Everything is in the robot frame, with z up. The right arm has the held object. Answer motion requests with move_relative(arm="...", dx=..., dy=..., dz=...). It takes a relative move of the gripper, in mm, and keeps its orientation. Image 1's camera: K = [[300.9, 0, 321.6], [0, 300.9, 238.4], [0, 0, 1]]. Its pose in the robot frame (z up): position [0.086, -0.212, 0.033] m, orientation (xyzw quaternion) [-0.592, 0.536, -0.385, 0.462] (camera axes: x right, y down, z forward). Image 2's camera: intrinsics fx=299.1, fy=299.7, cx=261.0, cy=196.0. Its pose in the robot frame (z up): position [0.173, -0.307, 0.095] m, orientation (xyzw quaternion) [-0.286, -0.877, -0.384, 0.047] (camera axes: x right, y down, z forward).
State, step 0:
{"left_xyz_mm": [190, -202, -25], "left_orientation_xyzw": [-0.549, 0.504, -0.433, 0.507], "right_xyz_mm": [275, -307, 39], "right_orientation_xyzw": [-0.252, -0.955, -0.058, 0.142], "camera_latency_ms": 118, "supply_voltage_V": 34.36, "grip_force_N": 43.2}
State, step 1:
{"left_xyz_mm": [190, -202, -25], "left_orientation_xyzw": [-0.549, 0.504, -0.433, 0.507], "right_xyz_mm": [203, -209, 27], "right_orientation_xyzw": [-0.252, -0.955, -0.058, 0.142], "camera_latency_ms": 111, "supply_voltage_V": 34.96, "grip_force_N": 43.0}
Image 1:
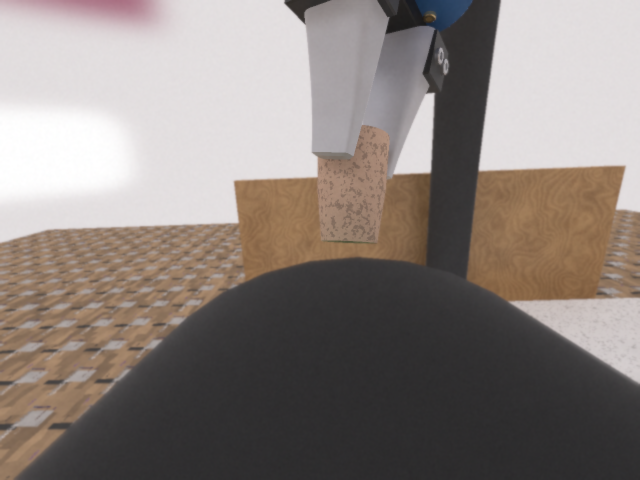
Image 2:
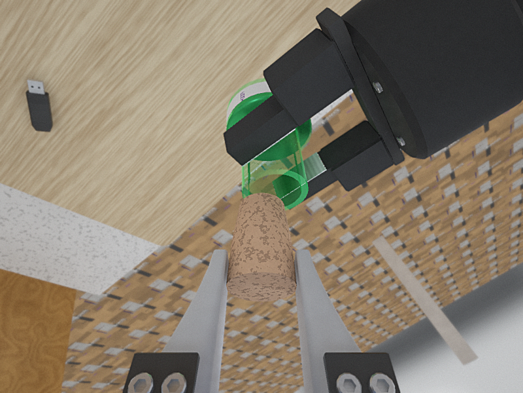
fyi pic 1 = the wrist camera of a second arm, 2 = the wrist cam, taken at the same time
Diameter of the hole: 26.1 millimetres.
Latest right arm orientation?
[-0.252, -0.955, -0.058, 0.142]

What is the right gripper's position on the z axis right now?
27

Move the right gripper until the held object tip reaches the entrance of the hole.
move_relative(arm="right", dx=-8, dy=4, dz=-7)
